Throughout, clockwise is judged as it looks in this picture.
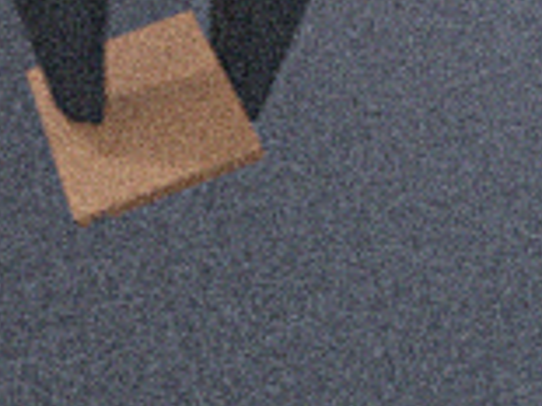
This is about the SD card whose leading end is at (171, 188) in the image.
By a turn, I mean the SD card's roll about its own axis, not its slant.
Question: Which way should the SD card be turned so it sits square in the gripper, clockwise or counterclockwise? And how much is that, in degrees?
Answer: 25 deg clockwise
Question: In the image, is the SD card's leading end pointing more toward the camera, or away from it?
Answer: Toward
